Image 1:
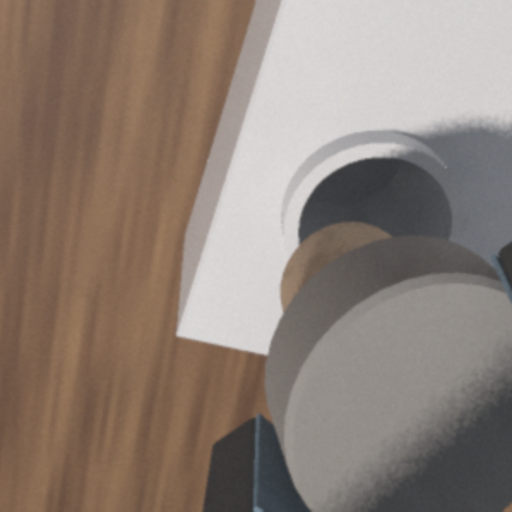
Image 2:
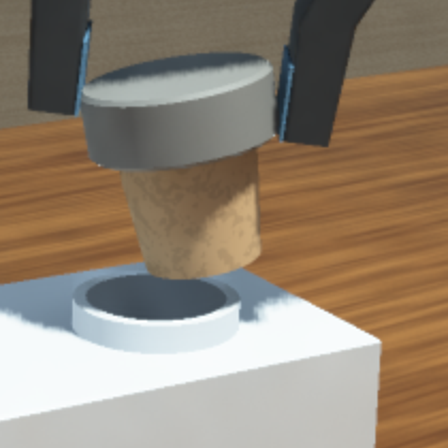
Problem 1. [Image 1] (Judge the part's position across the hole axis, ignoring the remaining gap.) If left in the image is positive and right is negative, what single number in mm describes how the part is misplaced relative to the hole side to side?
+8.9 mm

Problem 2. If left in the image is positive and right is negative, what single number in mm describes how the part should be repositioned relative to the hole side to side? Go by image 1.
-8.9 mm

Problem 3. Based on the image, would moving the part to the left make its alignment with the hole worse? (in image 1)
Yes

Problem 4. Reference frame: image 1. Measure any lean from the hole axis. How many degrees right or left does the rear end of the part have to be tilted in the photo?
10° left.

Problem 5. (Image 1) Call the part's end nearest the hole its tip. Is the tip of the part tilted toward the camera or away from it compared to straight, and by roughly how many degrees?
Away from the camera, 4°

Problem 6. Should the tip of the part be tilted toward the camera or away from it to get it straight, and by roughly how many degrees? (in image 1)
Toward the camera, 4°

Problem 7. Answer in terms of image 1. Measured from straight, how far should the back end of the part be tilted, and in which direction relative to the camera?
4°, away from the camera

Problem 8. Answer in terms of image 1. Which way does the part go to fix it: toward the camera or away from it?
Toward the camera, 4.2 mm.

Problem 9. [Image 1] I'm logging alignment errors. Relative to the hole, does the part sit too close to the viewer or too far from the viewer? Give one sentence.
It sits too far from the viewer.

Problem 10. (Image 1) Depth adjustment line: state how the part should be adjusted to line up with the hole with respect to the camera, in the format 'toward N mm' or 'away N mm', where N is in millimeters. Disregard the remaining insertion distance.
toward 4.2 mm
